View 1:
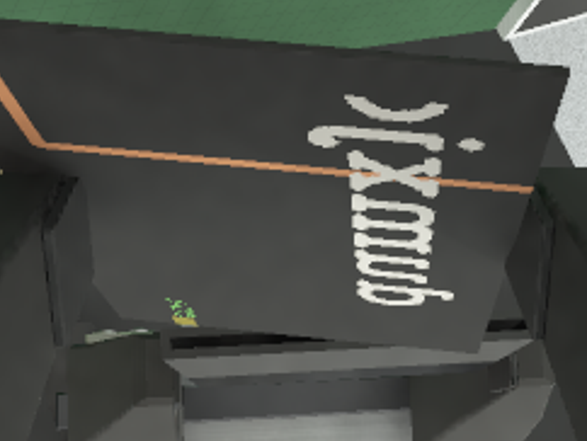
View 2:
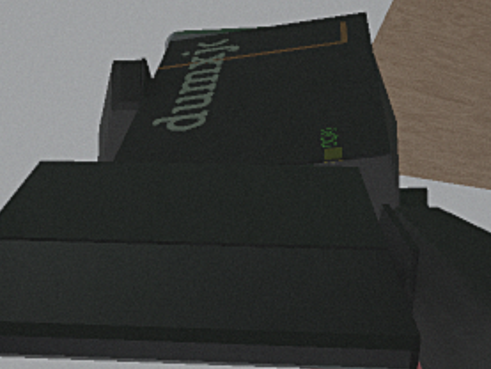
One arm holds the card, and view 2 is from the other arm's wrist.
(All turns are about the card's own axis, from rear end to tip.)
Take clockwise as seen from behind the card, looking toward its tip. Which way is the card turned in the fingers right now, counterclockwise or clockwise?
clockwise

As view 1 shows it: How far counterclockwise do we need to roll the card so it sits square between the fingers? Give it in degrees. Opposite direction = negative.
+8
